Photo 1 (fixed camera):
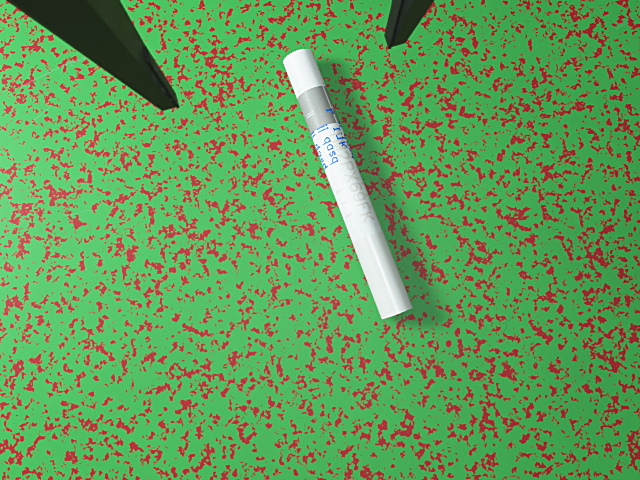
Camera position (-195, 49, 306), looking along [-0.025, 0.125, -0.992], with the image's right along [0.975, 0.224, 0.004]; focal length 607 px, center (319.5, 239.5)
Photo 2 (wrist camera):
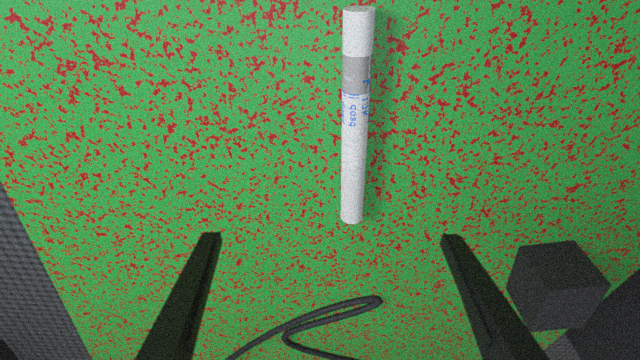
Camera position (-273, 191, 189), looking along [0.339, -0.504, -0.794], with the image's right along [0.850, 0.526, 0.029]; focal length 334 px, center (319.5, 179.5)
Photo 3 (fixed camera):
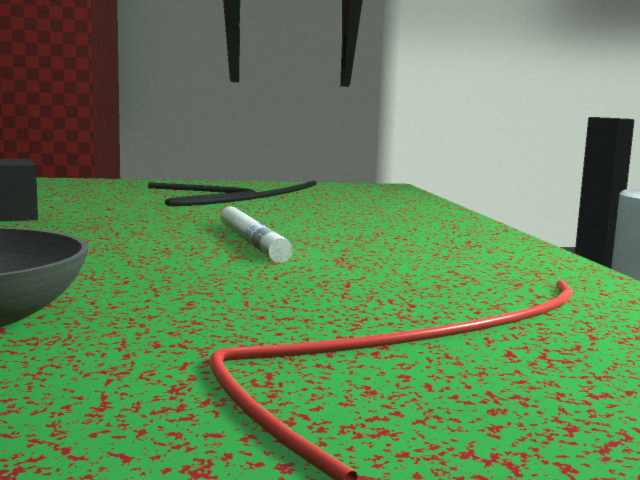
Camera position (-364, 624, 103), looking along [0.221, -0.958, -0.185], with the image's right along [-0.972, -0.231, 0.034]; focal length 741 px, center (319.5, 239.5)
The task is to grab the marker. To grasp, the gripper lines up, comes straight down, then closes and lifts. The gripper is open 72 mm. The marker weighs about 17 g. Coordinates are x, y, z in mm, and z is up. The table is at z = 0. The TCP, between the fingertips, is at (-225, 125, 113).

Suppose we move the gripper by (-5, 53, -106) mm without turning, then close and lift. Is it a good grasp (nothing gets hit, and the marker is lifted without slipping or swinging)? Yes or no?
Yes
